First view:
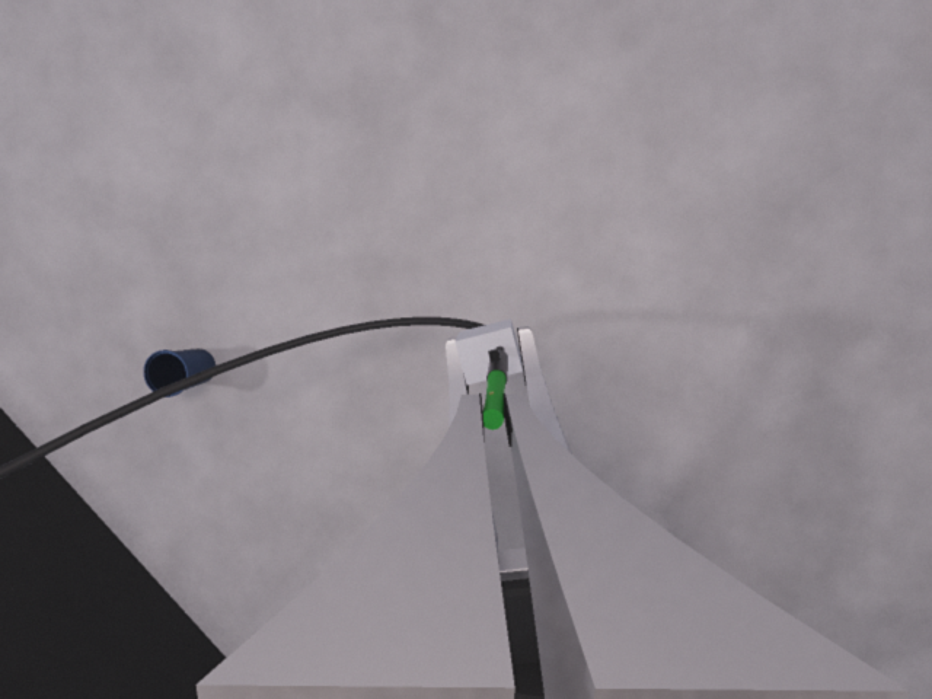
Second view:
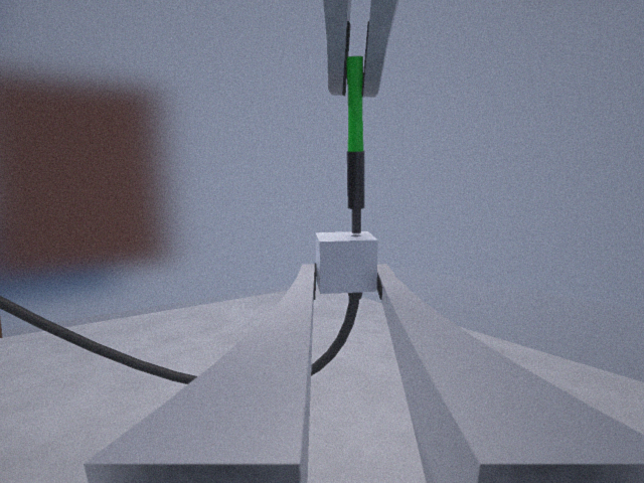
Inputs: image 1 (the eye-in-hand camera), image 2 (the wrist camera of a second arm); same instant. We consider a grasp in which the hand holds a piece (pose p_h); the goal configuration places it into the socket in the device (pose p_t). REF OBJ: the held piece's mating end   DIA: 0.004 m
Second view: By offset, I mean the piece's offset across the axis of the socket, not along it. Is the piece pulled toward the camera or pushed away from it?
pushed
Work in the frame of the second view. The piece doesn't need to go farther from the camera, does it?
No, it doesn't.
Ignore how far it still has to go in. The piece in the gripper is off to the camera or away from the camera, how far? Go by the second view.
Away from the camera, 1 mm.
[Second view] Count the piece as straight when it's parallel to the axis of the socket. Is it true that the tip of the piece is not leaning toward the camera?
Yes
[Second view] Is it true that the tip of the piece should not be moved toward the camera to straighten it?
No
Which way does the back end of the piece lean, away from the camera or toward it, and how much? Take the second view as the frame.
Toward the camera, 4 degrees.
